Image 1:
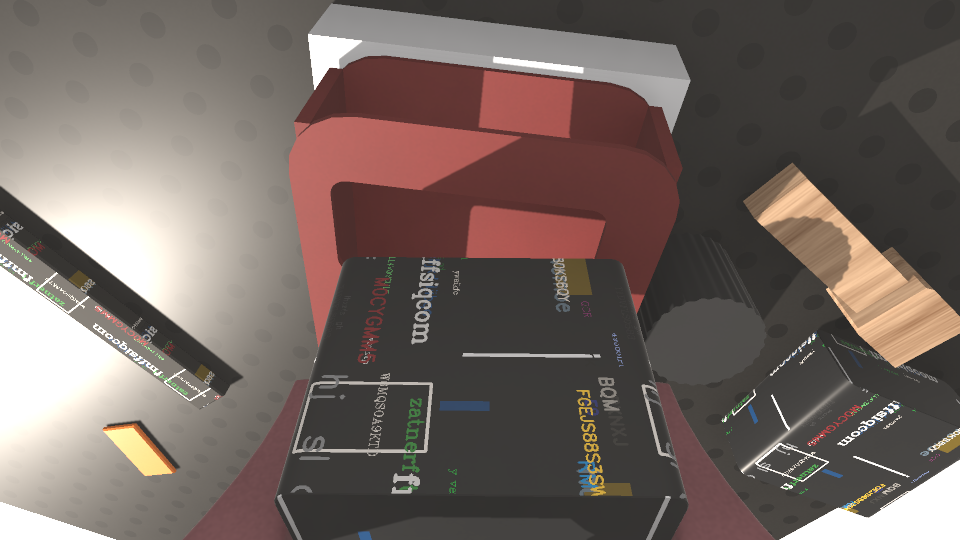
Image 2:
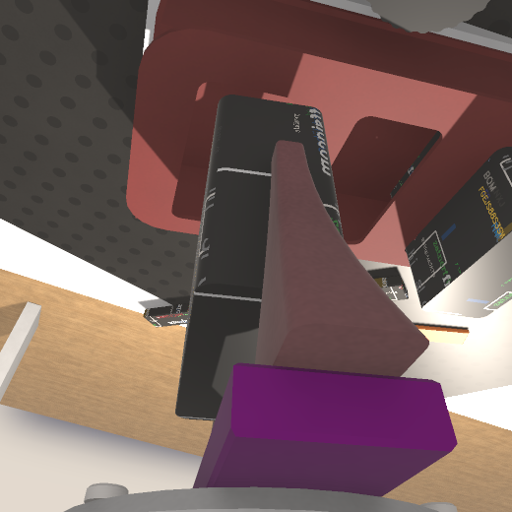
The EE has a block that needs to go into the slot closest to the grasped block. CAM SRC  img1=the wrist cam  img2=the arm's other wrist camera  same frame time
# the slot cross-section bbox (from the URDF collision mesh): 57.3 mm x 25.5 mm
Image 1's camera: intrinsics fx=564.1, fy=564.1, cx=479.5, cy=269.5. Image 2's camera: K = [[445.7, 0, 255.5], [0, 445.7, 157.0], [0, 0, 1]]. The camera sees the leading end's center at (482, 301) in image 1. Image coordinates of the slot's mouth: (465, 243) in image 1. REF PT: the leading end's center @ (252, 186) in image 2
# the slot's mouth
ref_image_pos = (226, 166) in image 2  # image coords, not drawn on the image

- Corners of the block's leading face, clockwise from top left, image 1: (339, 256), (626, 258), (607, 341), (357, 339)
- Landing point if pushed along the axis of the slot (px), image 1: (486, 268)
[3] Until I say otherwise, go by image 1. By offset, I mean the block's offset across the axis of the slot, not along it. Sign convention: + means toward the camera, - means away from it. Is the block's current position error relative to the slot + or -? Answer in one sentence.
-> The error is -.
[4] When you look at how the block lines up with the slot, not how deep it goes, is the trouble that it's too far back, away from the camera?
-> Yes
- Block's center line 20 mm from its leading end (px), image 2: (251, 246)
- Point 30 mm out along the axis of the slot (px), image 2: (220, 255)
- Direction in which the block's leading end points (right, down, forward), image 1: [0.01, -0.67, 0.75]
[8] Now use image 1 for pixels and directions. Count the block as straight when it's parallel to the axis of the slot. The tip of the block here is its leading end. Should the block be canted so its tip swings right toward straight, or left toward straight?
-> Right
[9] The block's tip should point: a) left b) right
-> b
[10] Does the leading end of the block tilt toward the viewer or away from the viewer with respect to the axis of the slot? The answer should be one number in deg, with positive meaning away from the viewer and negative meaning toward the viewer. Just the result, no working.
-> 2
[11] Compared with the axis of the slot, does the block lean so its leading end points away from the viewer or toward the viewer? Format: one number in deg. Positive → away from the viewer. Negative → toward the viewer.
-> 2
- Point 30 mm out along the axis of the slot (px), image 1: (449, 352)
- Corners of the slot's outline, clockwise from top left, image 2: (200, 78), (300, 100), (244, 228), (169, 216)
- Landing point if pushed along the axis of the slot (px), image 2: (252, 158)
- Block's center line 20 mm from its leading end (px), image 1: (482, 378)
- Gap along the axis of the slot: 10.4 mm
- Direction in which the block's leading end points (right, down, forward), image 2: [0.01, -0.67, 0.75]
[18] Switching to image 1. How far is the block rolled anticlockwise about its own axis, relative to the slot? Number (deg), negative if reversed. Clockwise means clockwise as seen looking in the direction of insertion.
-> 5
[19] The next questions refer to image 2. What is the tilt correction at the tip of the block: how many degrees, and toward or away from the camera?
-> 4° toward the camera
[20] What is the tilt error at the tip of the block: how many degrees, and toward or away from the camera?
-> 4° away from the camera
